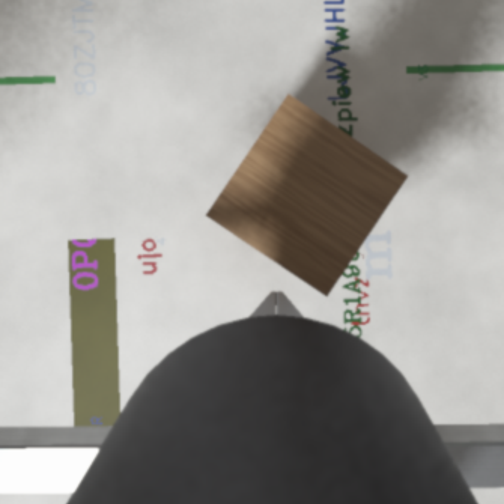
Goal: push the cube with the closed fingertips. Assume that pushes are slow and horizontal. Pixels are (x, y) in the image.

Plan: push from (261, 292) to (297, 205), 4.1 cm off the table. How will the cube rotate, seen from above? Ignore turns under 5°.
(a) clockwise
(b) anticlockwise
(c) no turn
c
